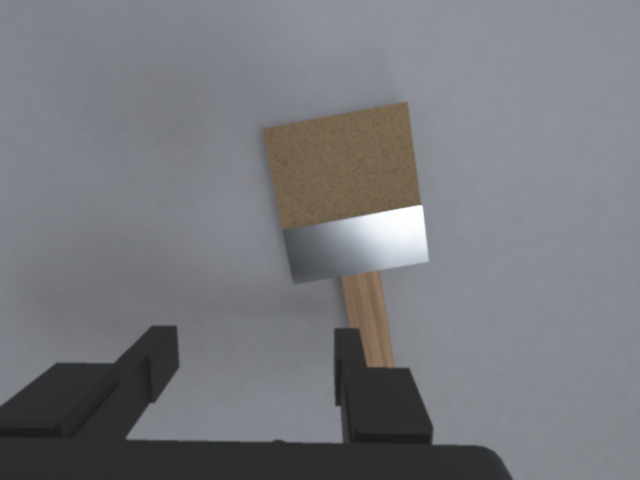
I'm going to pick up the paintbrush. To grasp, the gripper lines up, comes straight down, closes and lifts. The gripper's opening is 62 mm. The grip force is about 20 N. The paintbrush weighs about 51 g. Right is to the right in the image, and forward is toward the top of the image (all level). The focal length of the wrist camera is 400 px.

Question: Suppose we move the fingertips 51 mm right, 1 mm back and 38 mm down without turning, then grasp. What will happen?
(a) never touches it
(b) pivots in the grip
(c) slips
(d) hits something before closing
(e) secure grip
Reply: e

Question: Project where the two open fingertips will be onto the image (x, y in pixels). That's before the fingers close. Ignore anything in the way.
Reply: (309, 311) and (435, 313)

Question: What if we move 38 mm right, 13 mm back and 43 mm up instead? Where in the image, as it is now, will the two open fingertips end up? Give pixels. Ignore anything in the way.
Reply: (255, 452) and (462, 455)

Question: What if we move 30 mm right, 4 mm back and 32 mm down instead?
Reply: (265, 323) and (394, 325)

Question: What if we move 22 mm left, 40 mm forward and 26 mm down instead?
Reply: (143, 236) and (283, 238)

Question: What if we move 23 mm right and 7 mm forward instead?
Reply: (236, 330) and (393, 332)

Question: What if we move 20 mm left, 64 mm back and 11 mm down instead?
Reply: (152, 462) and (287, 465)

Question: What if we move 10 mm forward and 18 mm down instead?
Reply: (191, 306) and (332, 308)

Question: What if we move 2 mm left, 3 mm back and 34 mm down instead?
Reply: (199, 320) and (327, 321)

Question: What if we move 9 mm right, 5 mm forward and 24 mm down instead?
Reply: (216, 310) and (352, 312)
